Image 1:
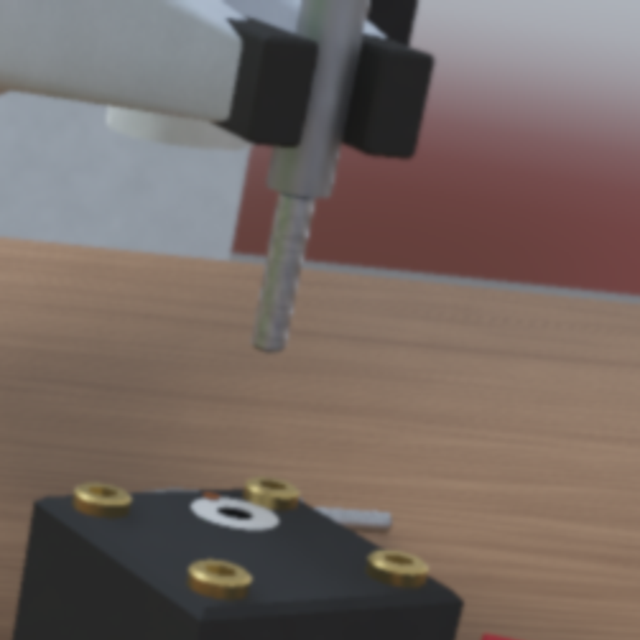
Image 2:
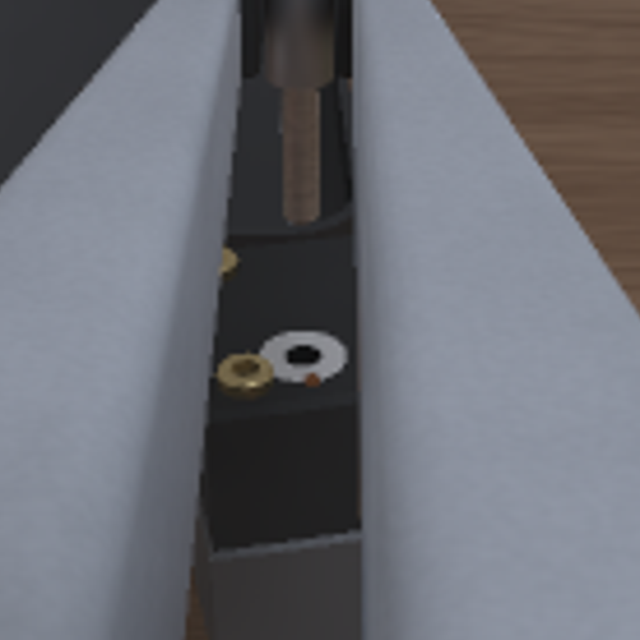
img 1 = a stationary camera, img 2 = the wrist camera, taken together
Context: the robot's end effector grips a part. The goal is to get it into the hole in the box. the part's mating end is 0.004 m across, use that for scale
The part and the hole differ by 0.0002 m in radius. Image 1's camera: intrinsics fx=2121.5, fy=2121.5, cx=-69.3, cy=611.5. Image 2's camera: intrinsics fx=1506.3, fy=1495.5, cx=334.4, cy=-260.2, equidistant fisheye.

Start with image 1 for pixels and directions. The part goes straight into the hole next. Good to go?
Yes. It's lined up and straight, so slide it straight in.
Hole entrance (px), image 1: (235, 513)
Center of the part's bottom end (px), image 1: (267, 349)
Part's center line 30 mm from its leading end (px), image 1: (320, 78)
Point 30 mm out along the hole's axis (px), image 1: (285, 258)
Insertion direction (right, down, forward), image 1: [-0.13, 0.92, 0.37]
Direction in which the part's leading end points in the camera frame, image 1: [-0.13, 0.92, 0.37]
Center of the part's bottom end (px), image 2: (301, 218)
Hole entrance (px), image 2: (303, 356)
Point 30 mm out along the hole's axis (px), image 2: (300, 137)
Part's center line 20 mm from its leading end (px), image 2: (299, 58)
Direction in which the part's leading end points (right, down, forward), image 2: [0.00, 0.97, 0.24]
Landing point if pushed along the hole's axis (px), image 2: (303, 356)
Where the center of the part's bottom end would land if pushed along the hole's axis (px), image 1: (235, 513)
